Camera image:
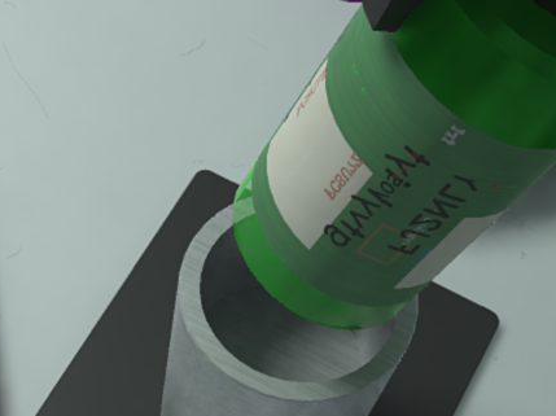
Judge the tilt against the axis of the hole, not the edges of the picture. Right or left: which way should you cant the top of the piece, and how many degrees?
Left, 15 degrees
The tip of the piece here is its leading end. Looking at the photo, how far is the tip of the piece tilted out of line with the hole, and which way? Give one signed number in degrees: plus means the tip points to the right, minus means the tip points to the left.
-15°
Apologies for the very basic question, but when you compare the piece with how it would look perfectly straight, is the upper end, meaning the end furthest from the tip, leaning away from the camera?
Yes
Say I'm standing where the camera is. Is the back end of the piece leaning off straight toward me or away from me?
Away
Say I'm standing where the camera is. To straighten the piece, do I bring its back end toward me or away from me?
Toward
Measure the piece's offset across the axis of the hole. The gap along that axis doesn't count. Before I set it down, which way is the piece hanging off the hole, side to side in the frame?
Right
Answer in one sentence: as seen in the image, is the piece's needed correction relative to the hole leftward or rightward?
Its needed correction is leftward.
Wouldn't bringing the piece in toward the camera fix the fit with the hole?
Yes
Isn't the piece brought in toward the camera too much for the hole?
No
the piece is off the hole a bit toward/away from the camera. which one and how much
away, 4 mm
